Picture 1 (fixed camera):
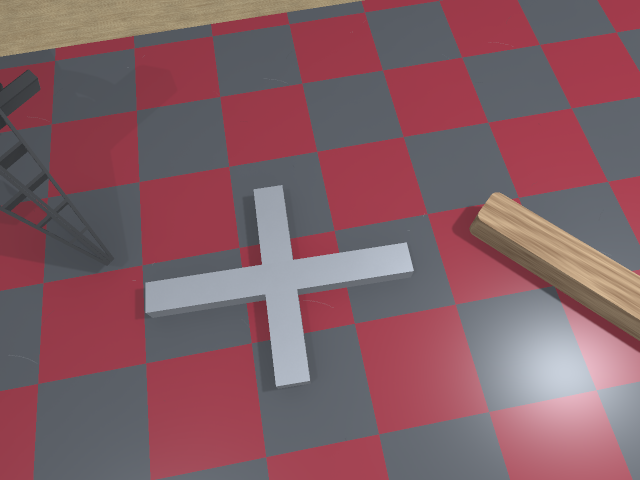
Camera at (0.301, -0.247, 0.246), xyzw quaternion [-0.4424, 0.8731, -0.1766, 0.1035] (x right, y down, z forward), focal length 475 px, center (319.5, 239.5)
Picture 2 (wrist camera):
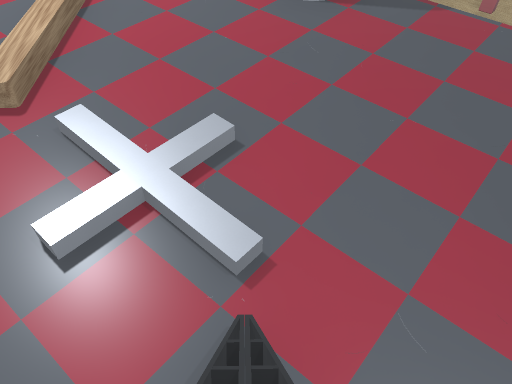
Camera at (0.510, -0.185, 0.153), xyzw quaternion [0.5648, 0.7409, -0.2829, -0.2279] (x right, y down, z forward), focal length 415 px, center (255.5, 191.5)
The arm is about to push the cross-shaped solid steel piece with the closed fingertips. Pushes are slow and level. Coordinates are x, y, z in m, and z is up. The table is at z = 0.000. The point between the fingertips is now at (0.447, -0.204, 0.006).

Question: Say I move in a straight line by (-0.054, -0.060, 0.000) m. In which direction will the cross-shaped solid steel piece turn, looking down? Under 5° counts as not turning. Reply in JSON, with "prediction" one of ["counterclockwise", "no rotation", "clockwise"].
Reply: {"prediction": "counterclockwise"}
